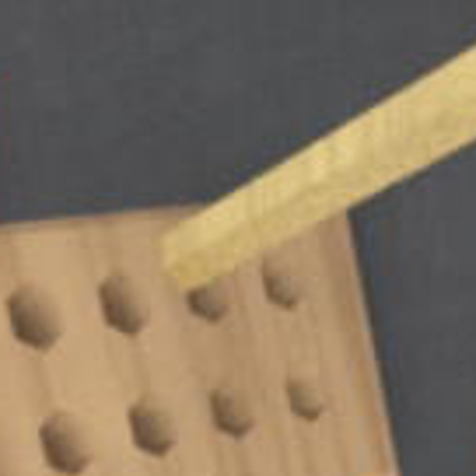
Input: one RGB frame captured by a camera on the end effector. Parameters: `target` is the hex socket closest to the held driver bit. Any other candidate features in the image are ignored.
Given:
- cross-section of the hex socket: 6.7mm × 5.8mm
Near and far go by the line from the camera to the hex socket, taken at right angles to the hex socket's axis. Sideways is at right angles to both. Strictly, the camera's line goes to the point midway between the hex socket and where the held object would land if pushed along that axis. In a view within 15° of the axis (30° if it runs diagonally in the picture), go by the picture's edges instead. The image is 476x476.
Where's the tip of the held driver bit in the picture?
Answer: (183, 261)
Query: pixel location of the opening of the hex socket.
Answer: (125, 303)
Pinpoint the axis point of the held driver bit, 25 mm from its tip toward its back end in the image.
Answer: (408, 132)
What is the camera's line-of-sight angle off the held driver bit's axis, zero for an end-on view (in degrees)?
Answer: 46°
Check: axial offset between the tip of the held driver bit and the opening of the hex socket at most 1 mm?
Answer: No
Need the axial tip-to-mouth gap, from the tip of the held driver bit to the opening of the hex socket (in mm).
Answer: 12.2 mm
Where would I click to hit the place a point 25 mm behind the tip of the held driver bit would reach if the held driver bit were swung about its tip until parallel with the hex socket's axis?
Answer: (404, 140)
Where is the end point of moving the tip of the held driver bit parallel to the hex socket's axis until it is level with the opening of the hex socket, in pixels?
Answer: (102, 305)
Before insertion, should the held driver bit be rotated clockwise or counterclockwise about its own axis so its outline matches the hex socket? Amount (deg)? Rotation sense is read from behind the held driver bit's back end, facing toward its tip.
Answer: Counterclockwise, 18°
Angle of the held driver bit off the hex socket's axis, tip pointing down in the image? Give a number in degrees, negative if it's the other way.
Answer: 1
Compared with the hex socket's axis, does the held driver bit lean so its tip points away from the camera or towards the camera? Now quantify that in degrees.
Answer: Towards, 2°
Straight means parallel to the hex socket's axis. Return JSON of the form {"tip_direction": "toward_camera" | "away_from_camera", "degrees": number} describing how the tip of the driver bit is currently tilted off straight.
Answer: {"tip_direction": "toward_camera", "degrees": 2}
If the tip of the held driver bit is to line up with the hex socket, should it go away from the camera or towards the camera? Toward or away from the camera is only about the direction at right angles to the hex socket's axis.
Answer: Away
